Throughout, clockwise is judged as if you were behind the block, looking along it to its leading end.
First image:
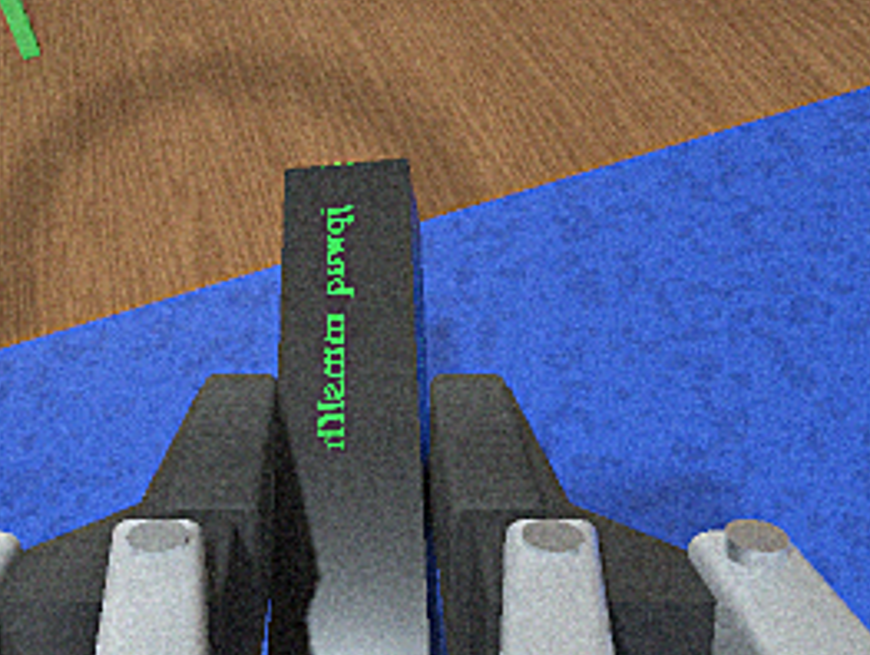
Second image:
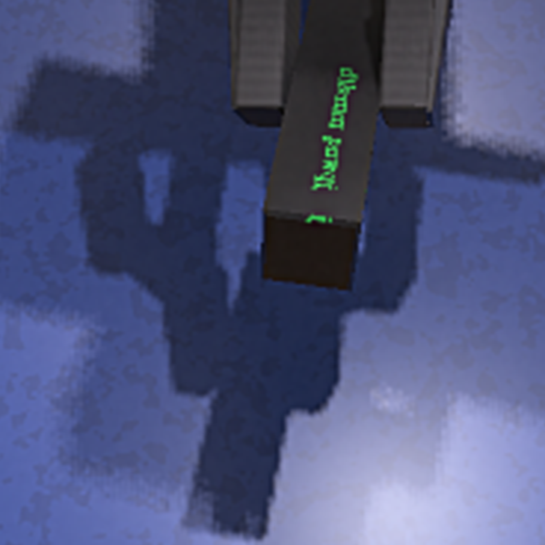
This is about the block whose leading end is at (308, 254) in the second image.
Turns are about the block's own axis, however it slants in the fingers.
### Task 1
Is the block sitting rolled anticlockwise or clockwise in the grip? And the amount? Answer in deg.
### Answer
Anticlockwise, 8.4°
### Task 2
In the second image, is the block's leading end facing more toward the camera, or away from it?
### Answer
Toward
